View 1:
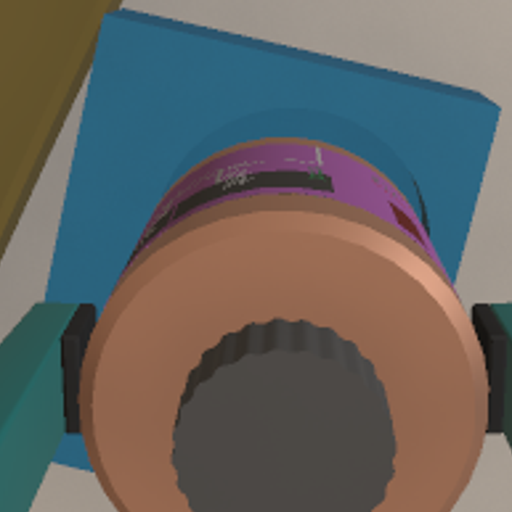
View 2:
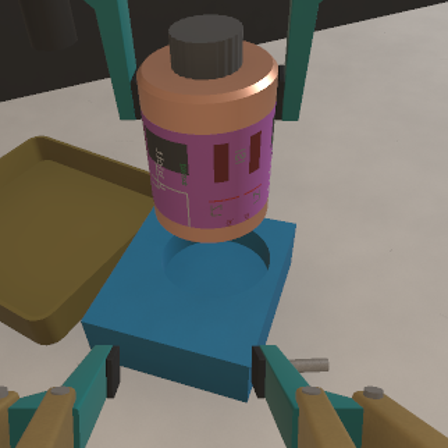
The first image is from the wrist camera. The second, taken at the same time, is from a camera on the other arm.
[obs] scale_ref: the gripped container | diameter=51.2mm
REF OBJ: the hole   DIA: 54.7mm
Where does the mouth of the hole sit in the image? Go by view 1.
(291, 244)

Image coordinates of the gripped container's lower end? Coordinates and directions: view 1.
(283, 281)

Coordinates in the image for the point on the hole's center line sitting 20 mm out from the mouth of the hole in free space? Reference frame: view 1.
(292, 270)

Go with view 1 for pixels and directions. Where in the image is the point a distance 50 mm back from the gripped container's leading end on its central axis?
(283, 376)

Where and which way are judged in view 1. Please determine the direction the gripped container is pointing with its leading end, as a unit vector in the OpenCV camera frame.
[0.00, -0.16, 0.99]

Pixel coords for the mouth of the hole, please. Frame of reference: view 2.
(215, 256)

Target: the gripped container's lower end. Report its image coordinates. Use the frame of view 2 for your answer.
(210, 208)

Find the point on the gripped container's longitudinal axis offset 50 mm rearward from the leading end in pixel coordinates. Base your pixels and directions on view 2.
(207, 104)

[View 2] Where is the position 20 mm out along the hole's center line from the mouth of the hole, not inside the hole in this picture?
(214, 226)

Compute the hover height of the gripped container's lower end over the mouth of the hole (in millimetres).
30.2 mm

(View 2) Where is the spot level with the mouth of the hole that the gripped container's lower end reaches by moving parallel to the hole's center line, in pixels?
(212, 255)

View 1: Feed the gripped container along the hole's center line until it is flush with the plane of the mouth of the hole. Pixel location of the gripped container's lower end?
(283, 241)

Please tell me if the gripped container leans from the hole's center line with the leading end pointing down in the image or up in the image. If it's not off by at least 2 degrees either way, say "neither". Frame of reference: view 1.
neither

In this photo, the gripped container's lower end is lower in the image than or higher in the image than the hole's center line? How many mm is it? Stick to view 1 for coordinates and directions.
Higher, 0.7 mm
